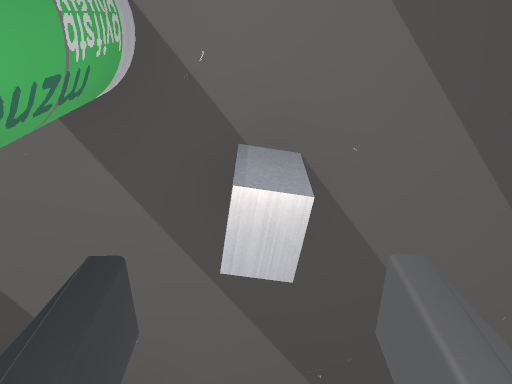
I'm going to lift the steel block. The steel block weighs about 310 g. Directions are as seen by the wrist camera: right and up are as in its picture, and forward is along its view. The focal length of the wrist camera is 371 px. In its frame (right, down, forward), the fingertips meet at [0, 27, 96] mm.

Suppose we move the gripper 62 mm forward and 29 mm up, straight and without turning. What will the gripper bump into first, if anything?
Nothing

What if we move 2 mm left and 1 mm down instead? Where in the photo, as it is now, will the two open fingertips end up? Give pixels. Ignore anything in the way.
[126, 302] and [374, 301]

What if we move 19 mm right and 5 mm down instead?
[206, 317] and [454, 315]

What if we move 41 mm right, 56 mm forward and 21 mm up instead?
[277, 207] and [434, 206]

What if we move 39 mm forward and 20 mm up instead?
[168, 212] and [345, 211]
